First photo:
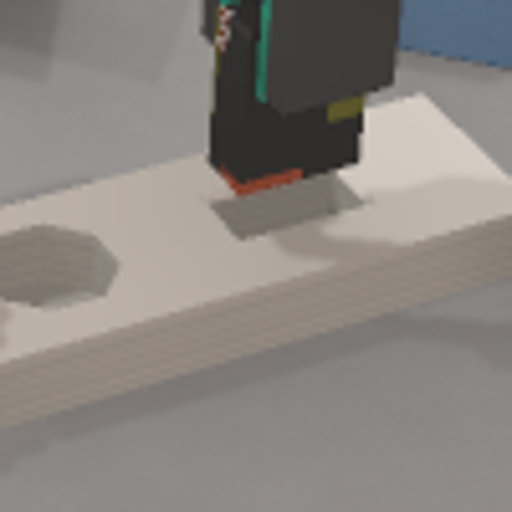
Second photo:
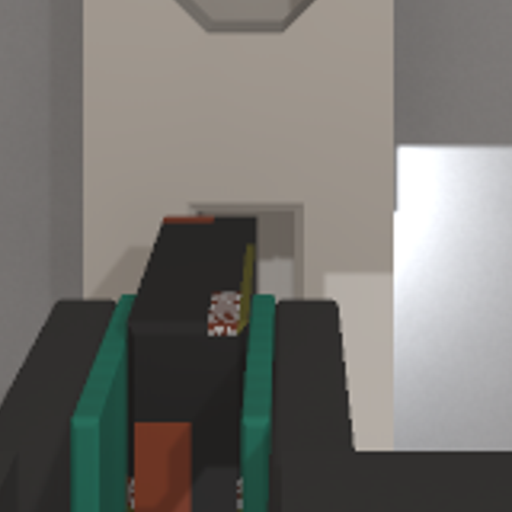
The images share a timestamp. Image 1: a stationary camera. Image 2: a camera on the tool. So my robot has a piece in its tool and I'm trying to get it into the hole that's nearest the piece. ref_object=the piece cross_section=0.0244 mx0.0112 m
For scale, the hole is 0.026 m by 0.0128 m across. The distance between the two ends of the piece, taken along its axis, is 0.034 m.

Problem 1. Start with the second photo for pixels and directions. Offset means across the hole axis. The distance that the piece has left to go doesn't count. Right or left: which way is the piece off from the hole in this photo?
It's off to the left.

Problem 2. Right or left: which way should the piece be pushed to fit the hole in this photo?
It should be pushed to the right.

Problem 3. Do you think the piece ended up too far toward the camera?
Yes

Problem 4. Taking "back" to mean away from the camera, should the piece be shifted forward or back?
back

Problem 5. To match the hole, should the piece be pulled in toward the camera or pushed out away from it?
Pushed out
